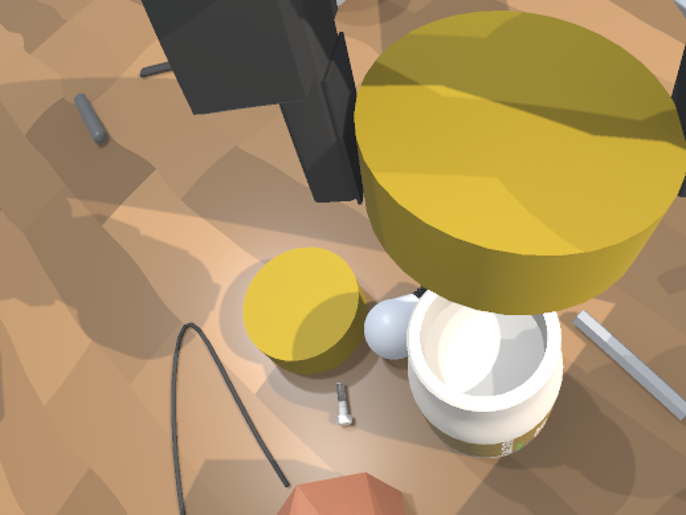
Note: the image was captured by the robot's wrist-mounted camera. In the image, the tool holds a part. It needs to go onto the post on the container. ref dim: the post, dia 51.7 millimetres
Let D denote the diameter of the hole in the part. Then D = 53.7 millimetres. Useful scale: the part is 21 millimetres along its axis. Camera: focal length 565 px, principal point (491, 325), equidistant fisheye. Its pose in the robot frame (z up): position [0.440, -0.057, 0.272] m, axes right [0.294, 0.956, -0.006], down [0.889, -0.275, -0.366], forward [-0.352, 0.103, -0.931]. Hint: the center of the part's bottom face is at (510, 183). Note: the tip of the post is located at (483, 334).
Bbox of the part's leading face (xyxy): [364, 85, 647, 314]
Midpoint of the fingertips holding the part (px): (516, 172)
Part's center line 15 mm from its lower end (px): (521, 133)
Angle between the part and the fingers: 9°
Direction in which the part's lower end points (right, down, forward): [-0.11, 0.38, 0.92]
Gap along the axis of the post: 82.3 mm
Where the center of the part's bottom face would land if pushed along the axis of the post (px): (504, 331)

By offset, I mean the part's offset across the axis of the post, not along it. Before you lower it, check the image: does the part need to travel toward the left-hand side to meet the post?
Yes

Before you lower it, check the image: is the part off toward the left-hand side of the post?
No

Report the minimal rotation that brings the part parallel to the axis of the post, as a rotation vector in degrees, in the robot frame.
[6, -1, 0]

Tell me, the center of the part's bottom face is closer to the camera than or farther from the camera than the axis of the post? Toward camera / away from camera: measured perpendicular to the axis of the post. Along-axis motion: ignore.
Farther

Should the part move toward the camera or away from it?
toward

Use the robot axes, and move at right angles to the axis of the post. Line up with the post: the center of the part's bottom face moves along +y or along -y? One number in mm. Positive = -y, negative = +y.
+6.8

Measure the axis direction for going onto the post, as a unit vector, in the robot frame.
[0.00, 0.00, -1.00]

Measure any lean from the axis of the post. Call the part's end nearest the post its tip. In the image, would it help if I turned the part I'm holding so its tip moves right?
Yes

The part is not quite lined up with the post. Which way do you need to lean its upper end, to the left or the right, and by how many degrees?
To the left, 6°
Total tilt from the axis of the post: 6°
